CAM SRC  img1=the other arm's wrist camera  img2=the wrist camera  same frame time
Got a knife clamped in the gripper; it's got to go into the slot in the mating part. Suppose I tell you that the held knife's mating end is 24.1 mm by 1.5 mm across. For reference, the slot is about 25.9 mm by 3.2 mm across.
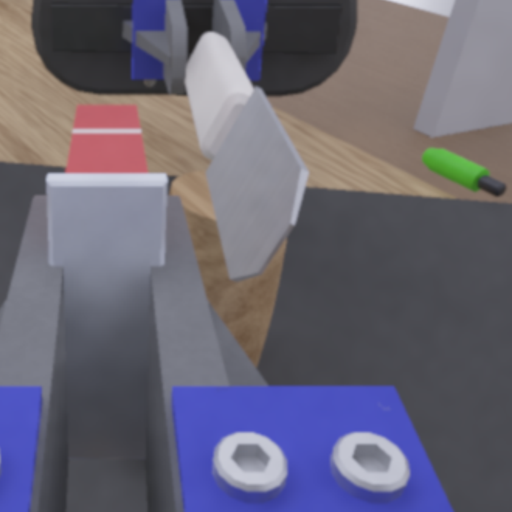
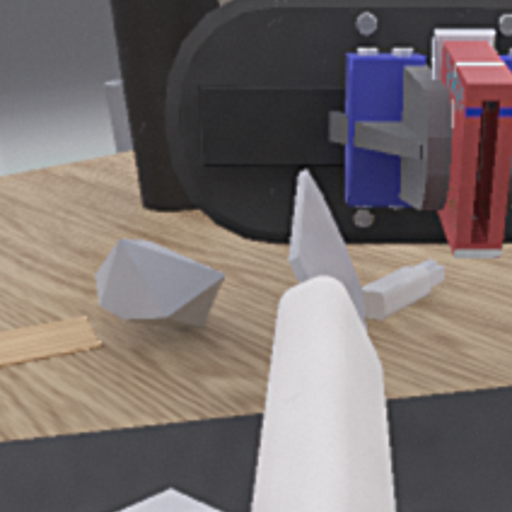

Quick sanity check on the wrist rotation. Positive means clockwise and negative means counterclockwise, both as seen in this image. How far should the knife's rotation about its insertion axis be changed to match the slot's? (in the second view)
25°
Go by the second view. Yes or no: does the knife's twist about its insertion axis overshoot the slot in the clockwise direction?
No
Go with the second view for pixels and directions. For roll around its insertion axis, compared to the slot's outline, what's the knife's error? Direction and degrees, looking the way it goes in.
Counterclockwise 25°
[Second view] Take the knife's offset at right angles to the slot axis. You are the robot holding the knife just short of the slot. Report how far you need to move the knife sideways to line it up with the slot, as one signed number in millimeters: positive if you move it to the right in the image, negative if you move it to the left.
+29.1 mm
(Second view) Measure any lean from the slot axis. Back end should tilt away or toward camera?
away
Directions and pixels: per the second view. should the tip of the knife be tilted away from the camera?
no
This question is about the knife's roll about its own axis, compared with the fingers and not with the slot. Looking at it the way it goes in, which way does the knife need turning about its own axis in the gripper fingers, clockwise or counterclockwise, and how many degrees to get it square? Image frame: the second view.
25° clockwise
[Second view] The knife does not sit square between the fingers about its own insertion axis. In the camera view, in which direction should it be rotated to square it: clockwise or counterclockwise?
Clockwise
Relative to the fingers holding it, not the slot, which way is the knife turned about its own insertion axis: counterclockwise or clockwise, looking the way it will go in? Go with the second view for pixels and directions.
Counterclockwise
